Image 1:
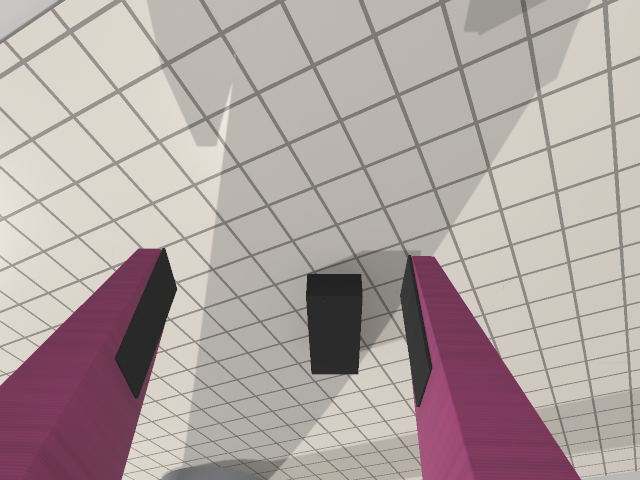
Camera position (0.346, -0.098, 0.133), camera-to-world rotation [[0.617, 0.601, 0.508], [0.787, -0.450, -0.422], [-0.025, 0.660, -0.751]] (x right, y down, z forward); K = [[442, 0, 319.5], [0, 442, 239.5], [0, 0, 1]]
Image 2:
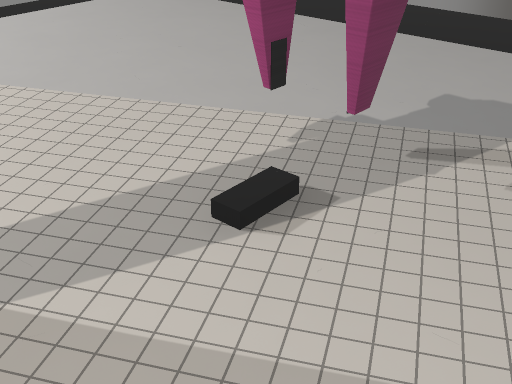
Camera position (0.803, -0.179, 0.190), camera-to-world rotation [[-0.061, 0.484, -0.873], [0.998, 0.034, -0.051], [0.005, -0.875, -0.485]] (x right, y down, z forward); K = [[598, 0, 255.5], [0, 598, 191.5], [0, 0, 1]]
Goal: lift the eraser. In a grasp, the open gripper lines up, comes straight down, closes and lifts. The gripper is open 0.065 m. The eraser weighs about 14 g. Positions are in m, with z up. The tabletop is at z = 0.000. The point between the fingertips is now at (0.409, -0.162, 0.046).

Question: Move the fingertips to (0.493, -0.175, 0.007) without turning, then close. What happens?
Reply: A finger hits the eraser on the way in.
